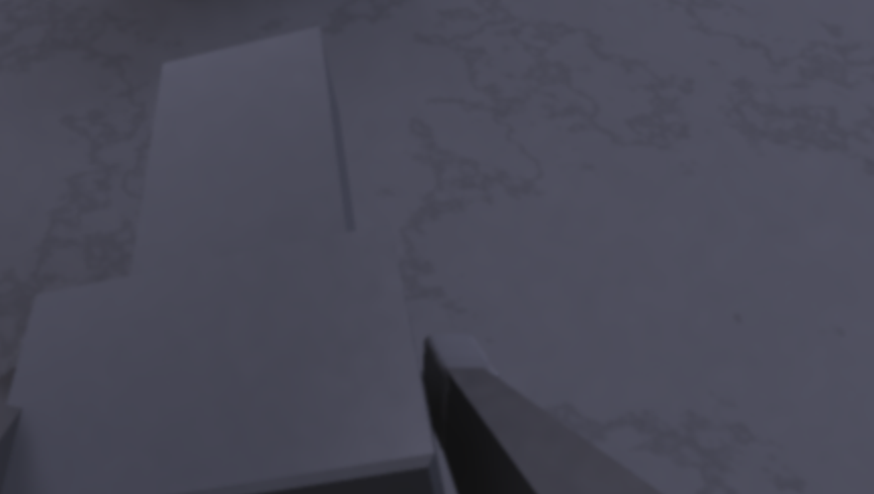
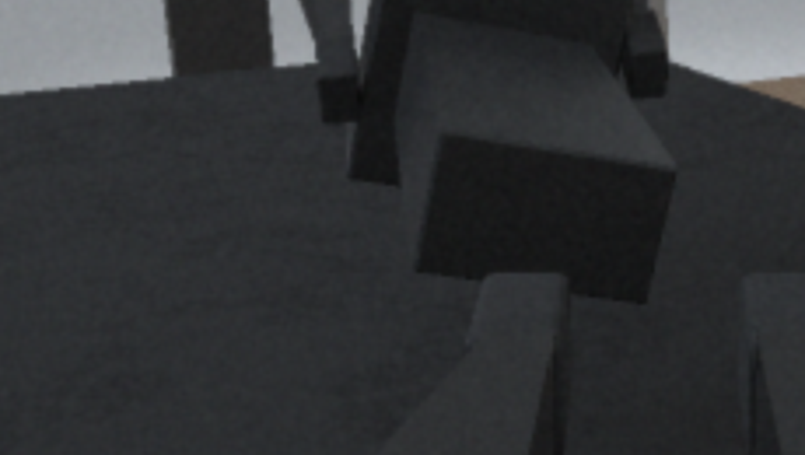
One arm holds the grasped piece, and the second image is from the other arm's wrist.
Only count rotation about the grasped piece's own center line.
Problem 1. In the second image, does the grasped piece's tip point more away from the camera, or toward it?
Toward
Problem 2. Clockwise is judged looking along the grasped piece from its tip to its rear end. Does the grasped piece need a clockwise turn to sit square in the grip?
No
